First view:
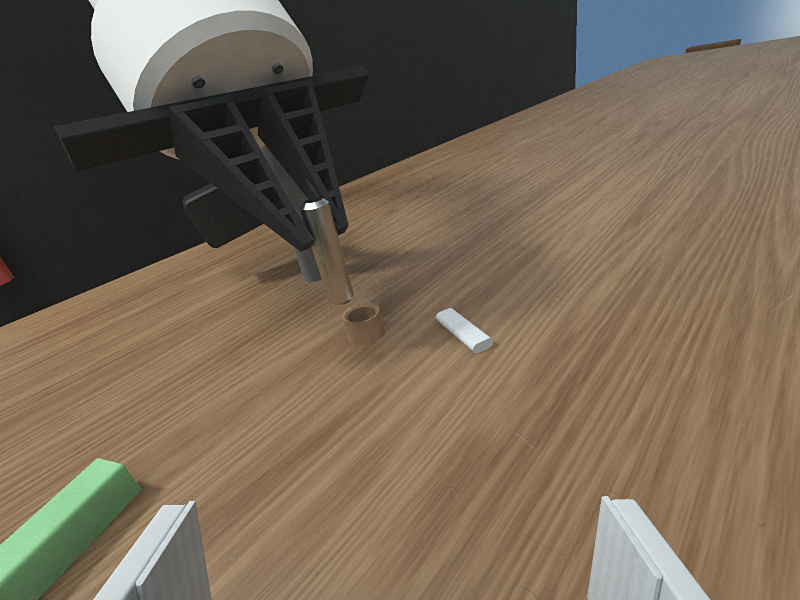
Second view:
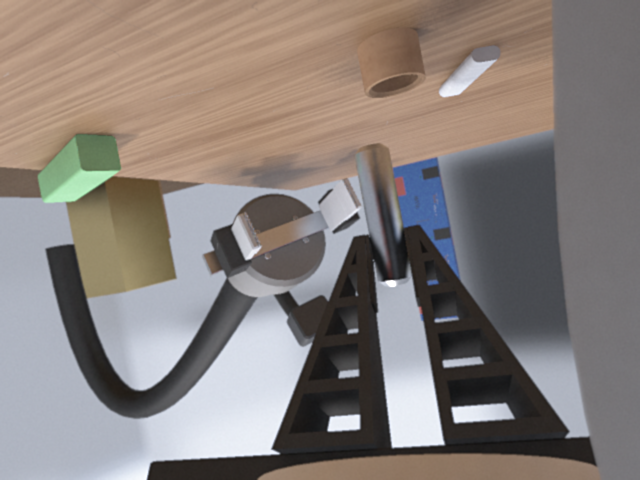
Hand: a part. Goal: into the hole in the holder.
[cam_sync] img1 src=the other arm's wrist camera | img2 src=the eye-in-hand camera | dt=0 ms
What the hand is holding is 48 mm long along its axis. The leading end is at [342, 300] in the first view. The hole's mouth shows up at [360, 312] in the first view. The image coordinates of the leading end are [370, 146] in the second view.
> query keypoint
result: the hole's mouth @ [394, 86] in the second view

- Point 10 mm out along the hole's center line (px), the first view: [356, 295]
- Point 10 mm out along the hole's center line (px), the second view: [400, 117]
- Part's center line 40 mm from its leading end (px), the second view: [392, 261]
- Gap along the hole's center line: 15 mm
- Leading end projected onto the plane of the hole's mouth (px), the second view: [361, 102]
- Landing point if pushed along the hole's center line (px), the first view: [350, 328]
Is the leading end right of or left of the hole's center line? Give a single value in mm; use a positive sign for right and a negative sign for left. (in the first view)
-7
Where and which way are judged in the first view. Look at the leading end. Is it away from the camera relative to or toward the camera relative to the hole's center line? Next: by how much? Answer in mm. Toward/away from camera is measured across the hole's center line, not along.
Toward, 12 mm
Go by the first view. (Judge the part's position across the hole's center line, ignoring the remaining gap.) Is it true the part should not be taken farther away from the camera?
No
